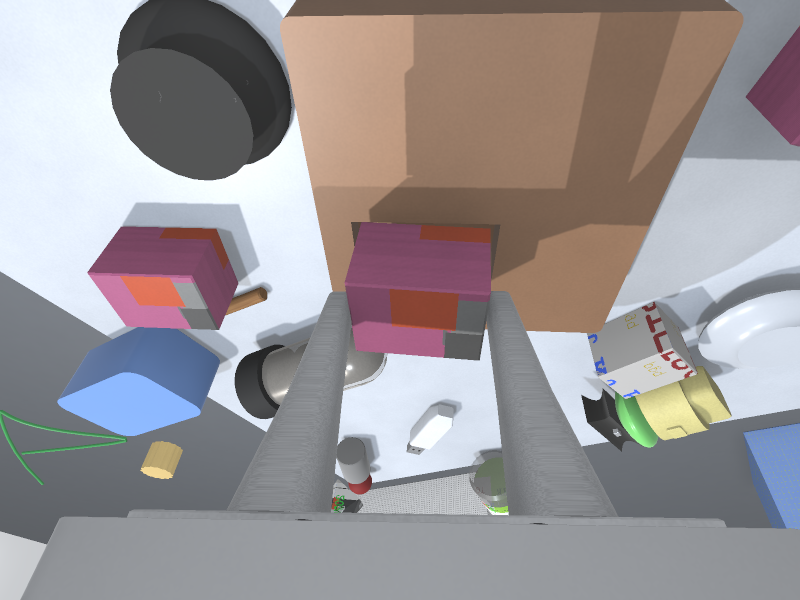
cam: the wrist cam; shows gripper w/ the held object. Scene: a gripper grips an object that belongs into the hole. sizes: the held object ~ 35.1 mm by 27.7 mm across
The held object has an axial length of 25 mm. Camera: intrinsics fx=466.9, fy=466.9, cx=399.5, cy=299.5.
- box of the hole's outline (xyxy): [350, 221, 500, 306]
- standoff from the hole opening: 3.8 mm
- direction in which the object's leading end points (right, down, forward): [0.12, -0.74, 0.67]

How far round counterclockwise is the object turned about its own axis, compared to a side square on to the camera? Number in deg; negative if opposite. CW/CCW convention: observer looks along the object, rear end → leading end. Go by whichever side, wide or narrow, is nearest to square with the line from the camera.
5

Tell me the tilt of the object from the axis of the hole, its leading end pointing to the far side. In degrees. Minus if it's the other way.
0
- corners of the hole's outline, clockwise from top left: (350, 221), (500, 224), (487, 306), (362, 302)
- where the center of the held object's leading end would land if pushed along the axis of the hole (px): (425, 252)

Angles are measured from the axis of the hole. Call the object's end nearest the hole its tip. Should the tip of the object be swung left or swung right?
It should be swung left.

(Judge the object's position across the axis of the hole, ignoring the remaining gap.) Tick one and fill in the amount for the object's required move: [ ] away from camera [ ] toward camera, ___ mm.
Away from camera, 6.3 mm

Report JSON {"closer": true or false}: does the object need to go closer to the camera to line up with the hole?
{"closer": false}
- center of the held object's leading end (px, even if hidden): (424, 261)
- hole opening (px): (424, 267)
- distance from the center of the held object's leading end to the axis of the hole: 6.3 mm
